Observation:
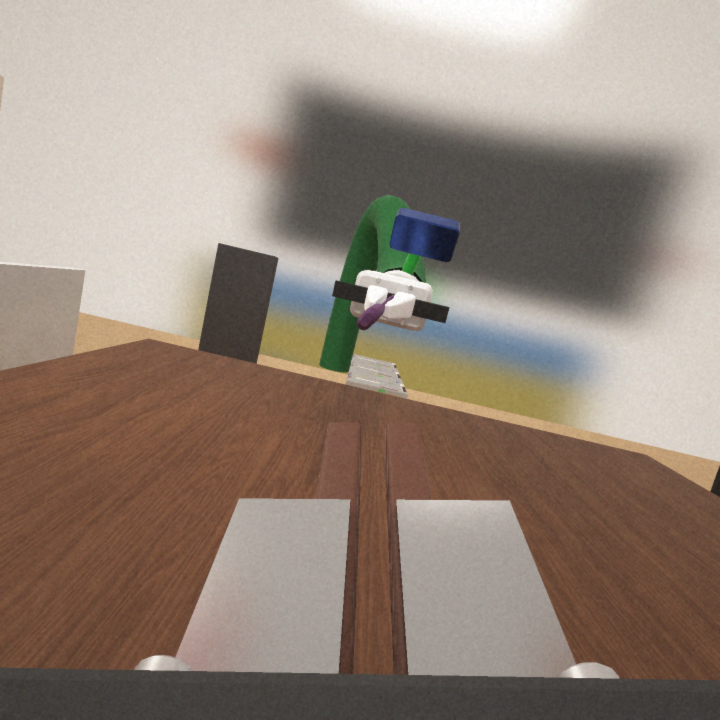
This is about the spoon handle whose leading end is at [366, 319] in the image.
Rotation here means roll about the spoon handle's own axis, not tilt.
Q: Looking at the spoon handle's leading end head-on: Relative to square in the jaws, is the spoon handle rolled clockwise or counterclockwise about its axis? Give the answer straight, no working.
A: Clockwise
